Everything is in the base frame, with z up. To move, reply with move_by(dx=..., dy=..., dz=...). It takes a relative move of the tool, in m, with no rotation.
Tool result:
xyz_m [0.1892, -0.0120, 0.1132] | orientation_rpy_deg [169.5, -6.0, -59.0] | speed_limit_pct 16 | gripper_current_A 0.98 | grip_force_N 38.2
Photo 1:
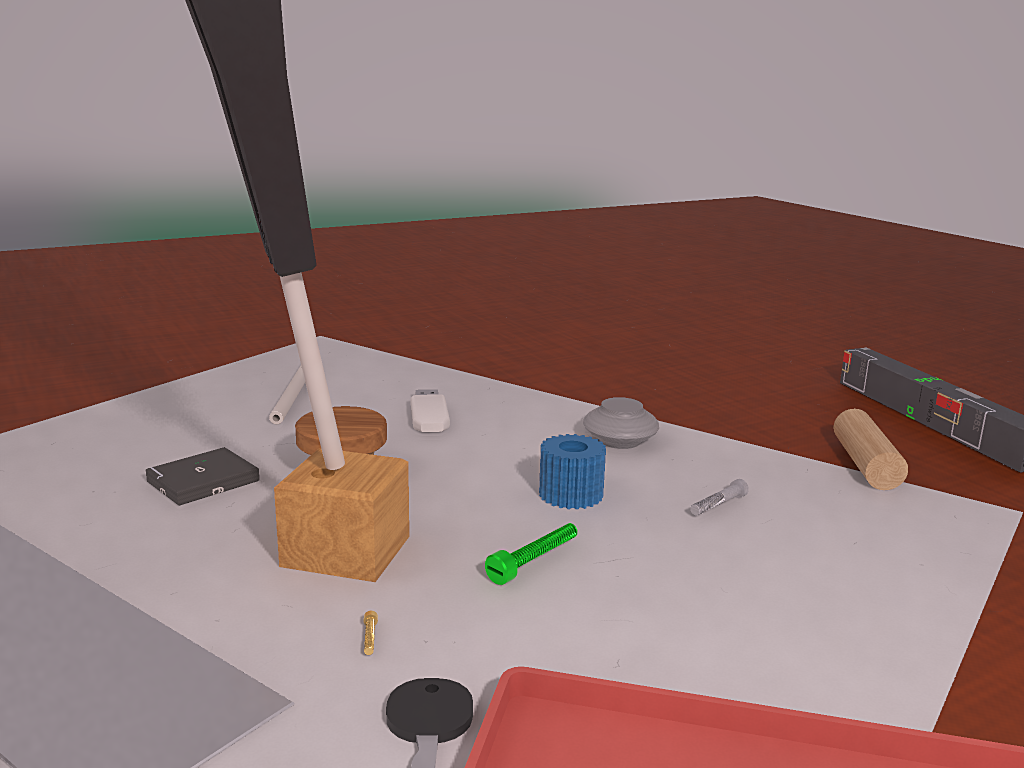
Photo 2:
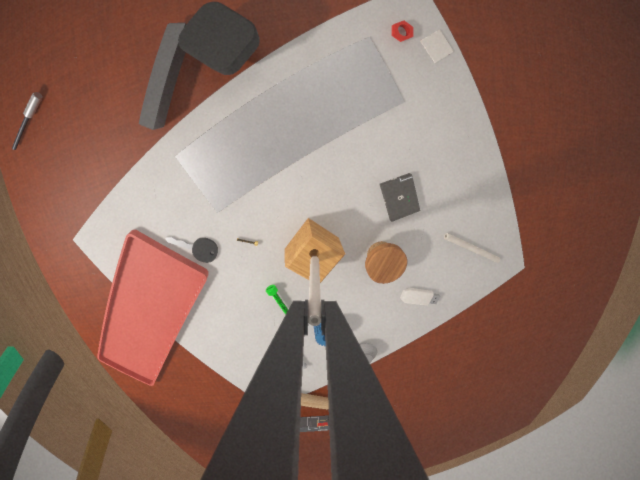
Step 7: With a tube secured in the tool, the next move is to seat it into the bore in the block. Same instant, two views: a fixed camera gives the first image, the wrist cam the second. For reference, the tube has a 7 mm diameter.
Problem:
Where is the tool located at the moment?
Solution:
[0.1892, -0.0120, 0.1132]
